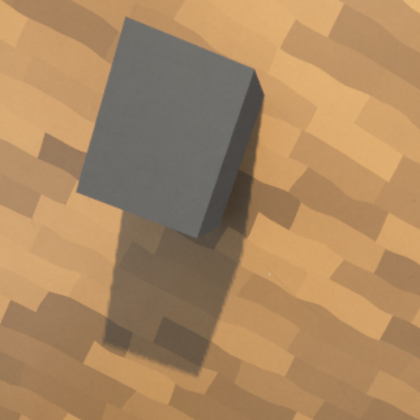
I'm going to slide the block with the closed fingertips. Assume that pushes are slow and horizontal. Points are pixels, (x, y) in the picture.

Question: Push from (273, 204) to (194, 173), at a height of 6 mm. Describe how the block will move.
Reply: It slides, and turns clockwise by about 20° (seen from above).
